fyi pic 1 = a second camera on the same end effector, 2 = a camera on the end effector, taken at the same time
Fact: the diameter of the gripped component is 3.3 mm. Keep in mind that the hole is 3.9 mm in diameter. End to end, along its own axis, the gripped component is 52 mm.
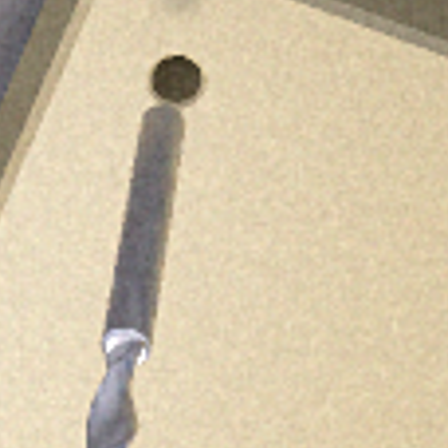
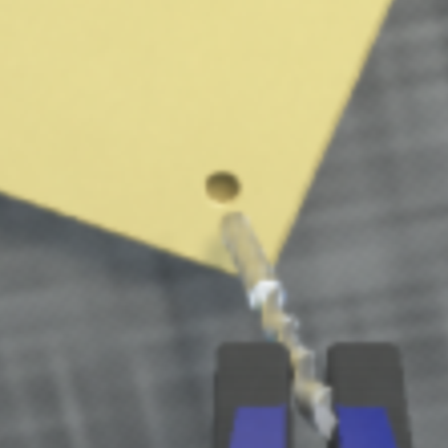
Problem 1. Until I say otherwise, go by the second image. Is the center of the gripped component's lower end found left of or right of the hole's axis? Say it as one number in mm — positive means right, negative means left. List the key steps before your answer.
Leading end at (233, 225), hole at (222, 189)
Gap along the axis ≈ 7.1 mm
Pushed straight in, it lands at (234, 192)
Its miss has a component of 12.4 px right
Scale that way ≈ 8.89 px/mm
Offset = 12.4 / 8.89 = 1.4 mm
So: 1.4
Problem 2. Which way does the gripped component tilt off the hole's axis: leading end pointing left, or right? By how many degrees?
left, 9°
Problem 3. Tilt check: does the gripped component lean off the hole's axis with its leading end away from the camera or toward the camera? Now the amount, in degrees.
away, 14°
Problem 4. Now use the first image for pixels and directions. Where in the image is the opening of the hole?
(177, 81)
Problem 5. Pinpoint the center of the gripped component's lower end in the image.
(164, 119)
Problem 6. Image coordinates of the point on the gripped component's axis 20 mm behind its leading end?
(131, 314)
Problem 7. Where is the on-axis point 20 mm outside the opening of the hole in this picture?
(195, 210)
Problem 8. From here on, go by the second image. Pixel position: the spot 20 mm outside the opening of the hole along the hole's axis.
(217, 288)
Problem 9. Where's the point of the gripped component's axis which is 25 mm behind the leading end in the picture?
(270, 304)
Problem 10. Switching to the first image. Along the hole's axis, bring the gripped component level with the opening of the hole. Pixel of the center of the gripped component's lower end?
(158, 77)
